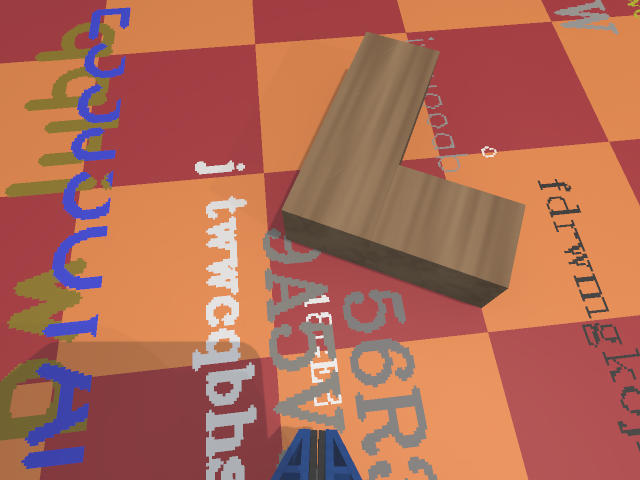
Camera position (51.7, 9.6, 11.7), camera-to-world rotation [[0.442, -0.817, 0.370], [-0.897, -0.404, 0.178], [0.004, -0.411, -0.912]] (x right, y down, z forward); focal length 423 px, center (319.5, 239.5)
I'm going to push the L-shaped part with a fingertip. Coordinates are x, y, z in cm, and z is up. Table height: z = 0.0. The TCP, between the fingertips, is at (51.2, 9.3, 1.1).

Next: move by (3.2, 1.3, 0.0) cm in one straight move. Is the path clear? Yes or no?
Yes
